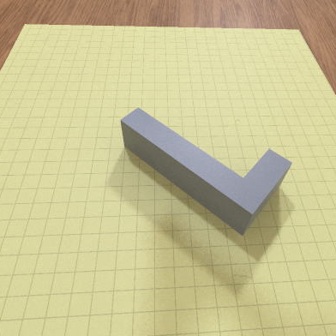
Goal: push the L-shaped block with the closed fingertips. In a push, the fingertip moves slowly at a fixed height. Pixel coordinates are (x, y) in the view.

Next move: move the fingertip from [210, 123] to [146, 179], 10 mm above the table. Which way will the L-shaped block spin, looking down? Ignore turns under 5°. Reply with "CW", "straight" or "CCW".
CCW
